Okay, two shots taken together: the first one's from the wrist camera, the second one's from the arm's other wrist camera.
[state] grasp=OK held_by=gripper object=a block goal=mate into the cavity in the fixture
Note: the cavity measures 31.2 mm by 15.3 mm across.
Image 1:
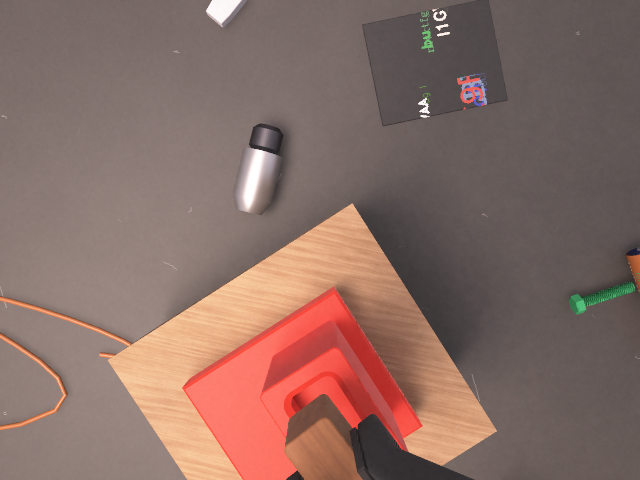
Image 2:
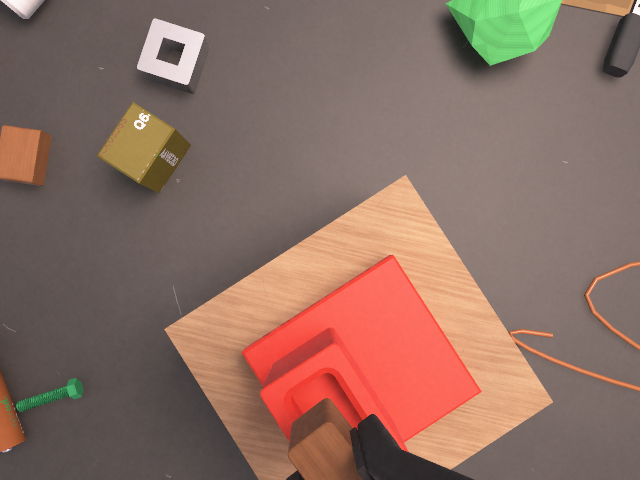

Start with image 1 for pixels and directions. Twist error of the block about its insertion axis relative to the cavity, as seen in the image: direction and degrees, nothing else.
counterclockwise 5°
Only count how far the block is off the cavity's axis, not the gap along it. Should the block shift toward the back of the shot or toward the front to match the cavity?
Toward the back
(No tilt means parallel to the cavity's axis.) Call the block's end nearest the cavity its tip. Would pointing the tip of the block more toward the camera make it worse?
No
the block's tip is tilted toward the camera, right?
no
